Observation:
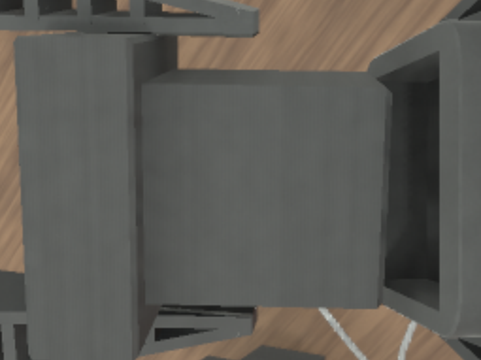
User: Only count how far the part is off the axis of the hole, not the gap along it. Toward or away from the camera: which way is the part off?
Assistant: Away from the camera
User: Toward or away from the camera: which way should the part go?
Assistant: Toward the camera
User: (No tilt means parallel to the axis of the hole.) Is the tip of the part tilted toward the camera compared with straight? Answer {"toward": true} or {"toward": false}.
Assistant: {"toward": true}
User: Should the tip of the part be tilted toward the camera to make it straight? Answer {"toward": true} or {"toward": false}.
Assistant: {"toward": false}
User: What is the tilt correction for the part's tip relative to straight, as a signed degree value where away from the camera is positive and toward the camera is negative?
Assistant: +10°
